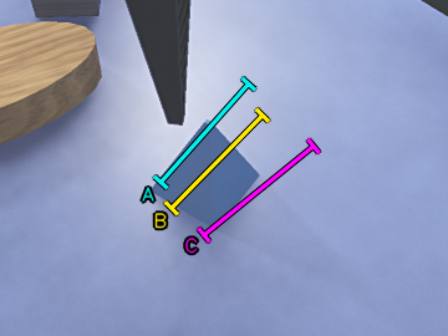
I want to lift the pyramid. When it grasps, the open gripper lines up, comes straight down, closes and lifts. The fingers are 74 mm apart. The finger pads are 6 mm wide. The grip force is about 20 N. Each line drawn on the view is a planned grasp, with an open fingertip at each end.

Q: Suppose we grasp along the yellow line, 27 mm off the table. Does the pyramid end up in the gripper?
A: Yes
